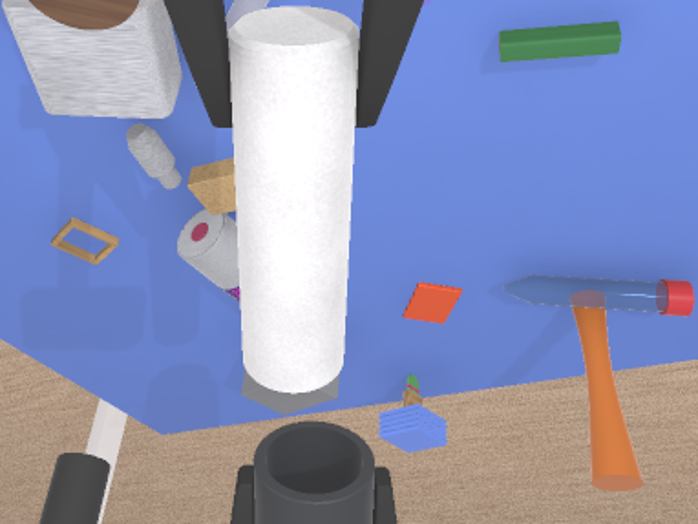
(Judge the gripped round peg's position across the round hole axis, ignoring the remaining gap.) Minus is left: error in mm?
-5.3 mm
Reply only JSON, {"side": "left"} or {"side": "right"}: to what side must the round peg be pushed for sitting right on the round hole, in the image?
{"side": "right"}
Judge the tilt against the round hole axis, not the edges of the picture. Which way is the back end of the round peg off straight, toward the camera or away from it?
Toward the camera, by 10°.
